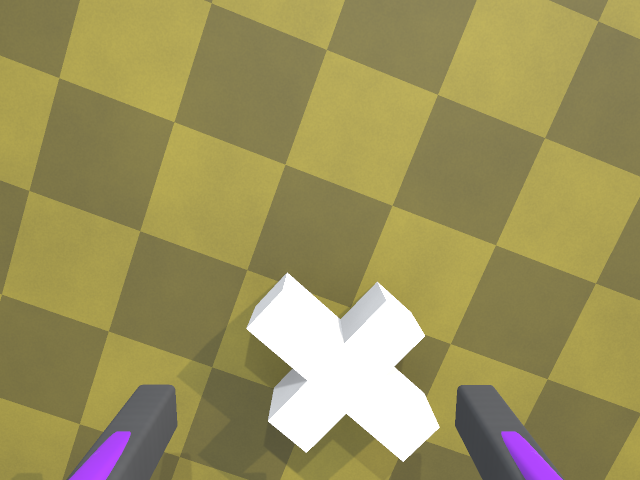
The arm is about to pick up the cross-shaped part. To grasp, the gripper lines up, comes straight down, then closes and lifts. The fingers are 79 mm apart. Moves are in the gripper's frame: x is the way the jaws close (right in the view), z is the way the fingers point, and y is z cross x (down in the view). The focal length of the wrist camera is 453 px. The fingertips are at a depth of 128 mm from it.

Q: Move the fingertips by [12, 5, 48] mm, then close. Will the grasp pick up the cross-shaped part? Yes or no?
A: Yes

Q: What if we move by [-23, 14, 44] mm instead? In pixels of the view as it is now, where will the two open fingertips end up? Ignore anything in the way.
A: [154, 378] and [360, 378]

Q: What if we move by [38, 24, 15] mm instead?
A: [311, 448] and [552, 448]

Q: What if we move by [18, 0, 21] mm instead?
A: [250, 372] and [490, 372]
